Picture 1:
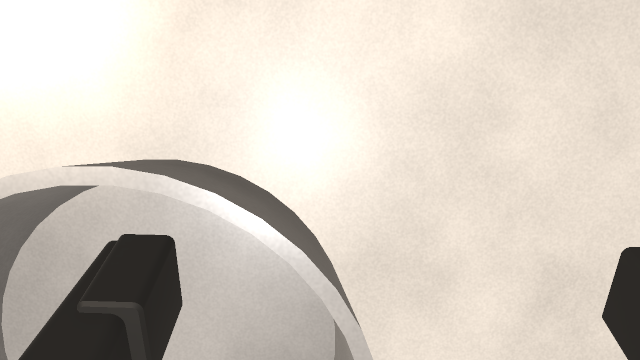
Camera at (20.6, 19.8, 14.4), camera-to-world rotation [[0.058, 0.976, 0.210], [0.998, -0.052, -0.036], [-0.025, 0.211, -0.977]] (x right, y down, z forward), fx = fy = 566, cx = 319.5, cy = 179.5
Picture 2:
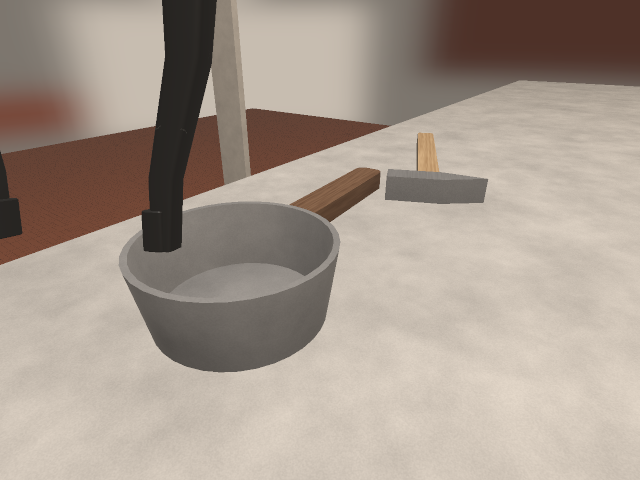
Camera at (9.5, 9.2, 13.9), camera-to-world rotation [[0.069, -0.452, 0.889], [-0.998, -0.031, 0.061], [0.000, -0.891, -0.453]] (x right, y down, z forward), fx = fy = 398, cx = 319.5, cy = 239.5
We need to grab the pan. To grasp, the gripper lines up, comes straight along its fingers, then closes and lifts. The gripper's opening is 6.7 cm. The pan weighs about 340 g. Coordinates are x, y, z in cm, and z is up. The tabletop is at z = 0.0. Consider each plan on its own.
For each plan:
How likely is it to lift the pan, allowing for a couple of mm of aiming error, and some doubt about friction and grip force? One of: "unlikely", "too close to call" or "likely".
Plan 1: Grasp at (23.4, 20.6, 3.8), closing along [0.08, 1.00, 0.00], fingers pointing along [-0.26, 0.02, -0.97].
unlikely
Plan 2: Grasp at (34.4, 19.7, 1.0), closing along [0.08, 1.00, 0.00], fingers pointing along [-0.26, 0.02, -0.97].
unlikely
